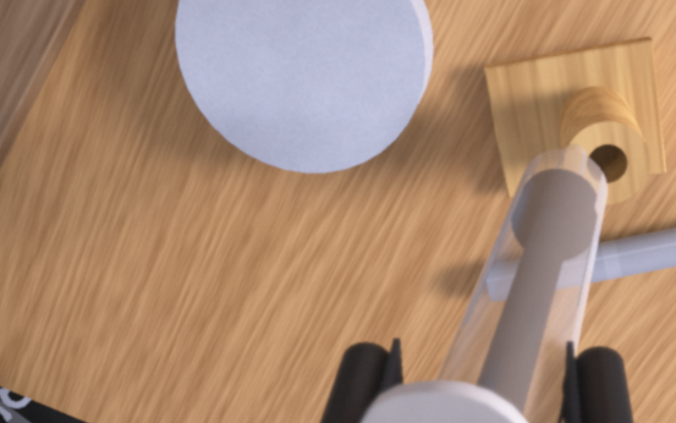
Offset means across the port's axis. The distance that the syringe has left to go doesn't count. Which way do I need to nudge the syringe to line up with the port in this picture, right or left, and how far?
Right, 5.3 mm

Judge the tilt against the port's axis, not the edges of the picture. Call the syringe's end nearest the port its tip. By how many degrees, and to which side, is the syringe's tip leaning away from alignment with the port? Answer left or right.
11 degrees, right

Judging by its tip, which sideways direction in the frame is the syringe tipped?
Right

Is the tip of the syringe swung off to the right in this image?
Yes.

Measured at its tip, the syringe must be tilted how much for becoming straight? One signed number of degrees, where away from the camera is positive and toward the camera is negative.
+3°

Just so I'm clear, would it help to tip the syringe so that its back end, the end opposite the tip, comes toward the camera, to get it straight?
Yes

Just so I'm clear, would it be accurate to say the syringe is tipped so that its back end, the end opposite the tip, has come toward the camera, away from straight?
No

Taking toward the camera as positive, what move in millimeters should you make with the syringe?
-6.7 mm
